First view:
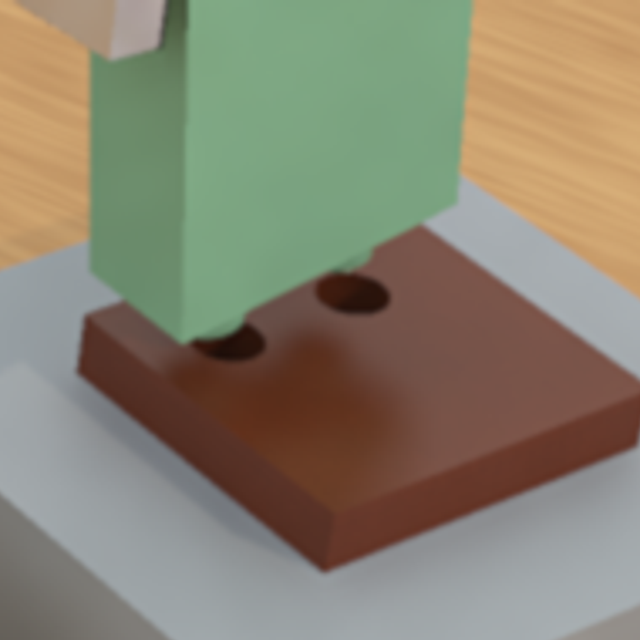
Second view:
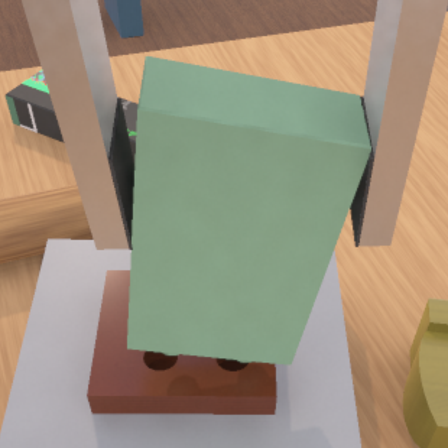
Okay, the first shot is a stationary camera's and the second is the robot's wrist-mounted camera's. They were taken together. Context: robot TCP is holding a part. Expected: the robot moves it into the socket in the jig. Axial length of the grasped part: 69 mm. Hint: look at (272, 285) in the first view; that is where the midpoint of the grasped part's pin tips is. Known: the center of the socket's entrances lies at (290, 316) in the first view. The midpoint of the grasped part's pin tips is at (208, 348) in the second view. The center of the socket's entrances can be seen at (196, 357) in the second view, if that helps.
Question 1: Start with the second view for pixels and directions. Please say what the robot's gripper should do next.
Tilt the part's top 8 degrees left, pivoting on its tip. Move the part 3.1 mm left and 0.9 mm away from the camera. Then push it straight in.
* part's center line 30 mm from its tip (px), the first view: (280, 68)
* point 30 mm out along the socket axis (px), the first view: (330, 91)
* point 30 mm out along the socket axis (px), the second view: (192, 275)
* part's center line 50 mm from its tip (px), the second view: (239, 190)
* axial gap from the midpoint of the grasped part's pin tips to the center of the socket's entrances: 4.9 mm
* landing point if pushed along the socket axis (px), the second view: (208, 359)
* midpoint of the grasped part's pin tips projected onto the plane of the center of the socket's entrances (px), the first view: (266, 321)

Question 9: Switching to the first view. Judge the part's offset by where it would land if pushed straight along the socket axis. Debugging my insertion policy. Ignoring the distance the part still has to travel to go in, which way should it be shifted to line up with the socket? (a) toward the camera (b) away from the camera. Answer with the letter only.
b

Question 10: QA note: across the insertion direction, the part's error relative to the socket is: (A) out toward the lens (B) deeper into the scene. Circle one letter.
A
